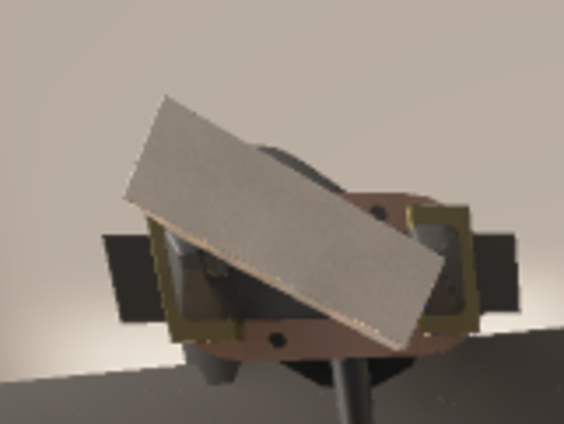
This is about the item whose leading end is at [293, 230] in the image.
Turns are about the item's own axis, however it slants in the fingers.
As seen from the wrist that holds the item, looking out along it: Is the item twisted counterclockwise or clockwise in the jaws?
Counterclockwise
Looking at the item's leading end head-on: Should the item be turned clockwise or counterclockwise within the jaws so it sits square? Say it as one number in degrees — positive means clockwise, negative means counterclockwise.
-30.6
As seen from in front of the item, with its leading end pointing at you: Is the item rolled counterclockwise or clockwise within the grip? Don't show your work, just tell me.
Clockwise
